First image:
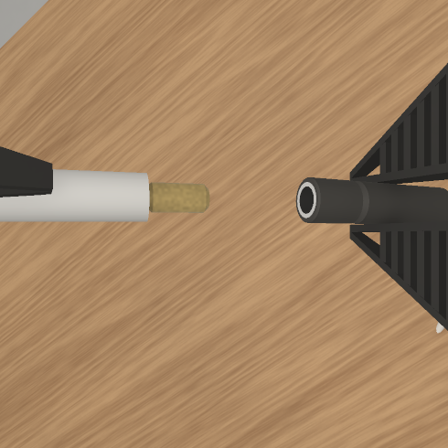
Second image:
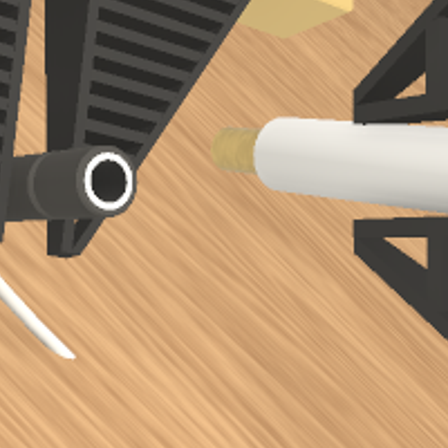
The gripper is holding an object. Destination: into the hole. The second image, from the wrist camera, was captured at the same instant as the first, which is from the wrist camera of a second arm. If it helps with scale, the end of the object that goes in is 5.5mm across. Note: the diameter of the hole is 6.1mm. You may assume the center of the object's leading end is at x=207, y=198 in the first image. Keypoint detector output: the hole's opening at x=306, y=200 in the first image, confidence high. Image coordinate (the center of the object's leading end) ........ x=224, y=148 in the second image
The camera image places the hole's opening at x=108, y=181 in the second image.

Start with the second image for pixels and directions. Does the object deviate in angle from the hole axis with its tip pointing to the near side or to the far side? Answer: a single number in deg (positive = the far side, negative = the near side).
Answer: 1

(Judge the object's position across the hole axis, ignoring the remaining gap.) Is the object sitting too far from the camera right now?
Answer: Yes

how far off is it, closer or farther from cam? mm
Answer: farther, 1.7 mm

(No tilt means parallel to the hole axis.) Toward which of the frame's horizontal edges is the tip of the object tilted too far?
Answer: Toward the top edge

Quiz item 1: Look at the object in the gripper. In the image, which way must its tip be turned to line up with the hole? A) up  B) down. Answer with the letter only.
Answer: B

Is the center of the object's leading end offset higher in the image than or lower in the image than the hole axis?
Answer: Higher

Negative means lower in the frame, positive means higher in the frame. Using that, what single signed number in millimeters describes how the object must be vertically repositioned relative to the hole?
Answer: -2.9 mm
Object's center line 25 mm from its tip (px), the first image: x=58, y=195
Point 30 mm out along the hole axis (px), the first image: x=171, y=193
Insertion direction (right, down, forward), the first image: [0.84, 0.00, 0.54]
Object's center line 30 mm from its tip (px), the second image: x=399, y=165
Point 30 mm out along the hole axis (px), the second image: x=245, y=169
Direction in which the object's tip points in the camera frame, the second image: [-0.64, -0.11, 0.76]
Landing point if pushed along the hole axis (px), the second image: x=117, y=160
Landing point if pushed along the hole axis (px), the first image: x=314, y=203

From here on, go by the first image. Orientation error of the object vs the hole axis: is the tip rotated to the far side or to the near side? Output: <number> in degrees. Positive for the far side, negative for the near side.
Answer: -7
